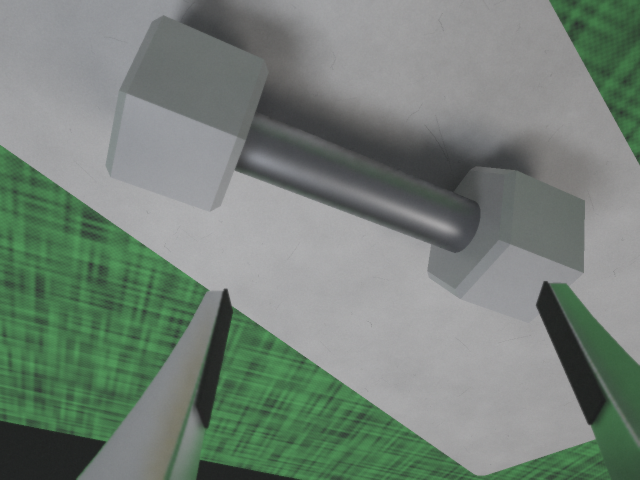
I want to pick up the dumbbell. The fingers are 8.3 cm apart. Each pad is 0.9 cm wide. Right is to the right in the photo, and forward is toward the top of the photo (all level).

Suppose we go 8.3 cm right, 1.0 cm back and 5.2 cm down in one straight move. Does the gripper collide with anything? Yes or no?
No
